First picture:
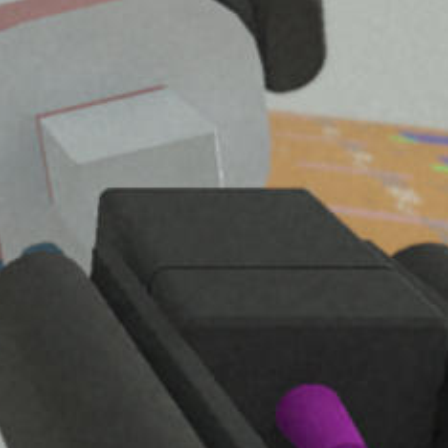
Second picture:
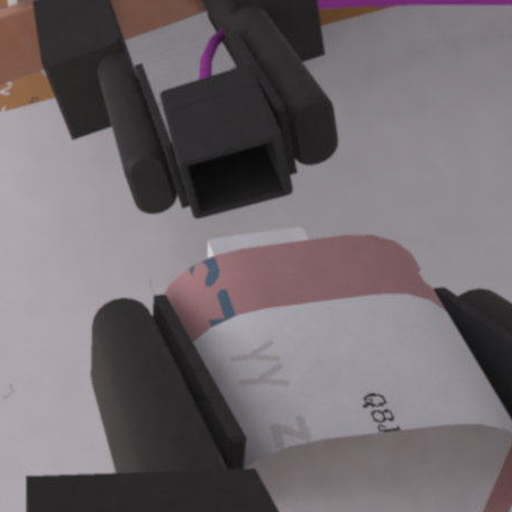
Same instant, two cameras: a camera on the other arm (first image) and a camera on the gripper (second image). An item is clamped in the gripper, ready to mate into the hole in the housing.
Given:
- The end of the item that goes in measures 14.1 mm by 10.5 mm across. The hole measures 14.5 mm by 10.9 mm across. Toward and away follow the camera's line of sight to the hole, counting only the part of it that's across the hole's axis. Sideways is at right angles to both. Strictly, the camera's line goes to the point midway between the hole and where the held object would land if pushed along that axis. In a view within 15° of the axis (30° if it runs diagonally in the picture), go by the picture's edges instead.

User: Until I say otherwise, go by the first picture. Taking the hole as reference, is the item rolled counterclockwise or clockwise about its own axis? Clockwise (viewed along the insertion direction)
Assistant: clockwise
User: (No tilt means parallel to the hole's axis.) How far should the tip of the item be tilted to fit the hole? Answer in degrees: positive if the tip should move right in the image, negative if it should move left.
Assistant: -3°
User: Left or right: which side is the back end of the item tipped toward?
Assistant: Left
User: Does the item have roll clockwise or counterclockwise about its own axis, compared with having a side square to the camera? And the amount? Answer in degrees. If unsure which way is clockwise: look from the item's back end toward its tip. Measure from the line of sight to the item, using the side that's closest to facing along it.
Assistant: counterclockwise, 31°
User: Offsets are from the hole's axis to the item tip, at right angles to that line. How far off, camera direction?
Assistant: 1.8 mm too far from the camera.
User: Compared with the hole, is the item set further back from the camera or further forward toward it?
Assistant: Further back
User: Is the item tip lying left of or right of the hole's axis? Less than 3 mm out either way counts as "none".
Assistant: none
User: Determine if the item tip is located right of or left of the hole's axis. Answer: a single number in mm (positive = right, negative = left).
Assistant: 0.6
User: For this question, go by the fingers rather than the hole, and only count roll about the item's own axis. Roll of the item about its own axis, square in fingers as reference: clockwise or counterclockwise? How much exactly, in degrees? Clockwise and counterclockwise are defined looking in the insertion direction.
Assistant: counterclockwise, 8°
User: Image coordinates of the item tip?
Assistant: x=153, y=193
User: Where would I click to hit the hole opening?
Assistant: x=196, y=262
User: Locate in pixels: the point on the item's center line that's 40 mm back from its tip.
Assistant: x=44, y=78
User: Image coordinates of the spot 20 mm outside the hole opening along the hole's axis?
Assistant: x=133, y=177
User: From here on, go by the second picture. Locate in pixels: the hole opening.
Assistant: x=236, y=178
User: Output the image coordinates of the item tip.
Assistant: x=252, y=257
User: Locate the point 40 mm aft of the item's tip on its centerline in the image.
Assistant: x=355, y=490
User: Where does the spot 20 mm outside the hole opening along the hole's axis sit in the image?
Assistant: x=263, y=257
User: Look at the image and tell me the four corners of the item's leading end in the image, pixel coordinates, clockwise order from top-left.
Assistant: x=209, y=238, x=298, y=226, x=293, y=274, x=208, y=285
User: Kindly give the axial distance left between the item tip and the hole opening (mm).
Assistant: 18.3 mm
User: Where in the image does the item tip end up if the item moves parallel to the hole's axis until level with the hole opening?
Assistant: x=228, y=186
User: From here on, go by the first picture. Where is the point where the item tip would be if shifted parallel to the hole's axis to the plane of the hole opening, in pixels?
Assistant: x=213, y=273
